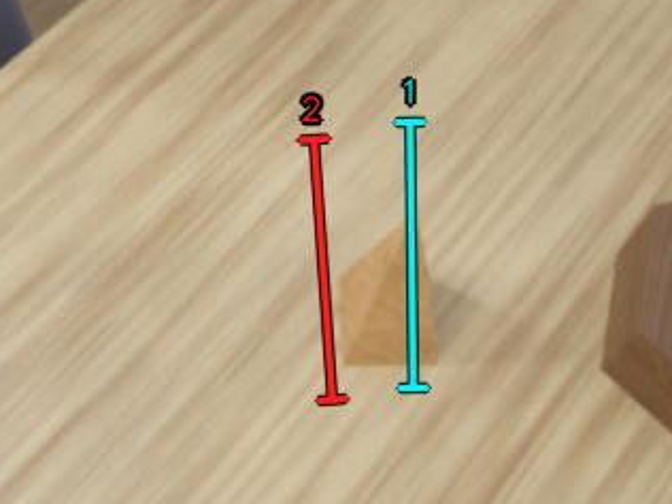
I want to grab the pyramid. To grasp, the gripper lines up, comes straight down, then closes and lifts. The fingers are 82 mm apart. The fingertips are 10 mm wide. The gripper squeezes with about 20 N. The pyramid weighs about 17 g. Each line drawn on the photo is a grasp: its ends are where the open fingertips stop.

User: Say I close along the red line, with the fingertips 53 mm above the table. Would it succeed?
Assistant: No
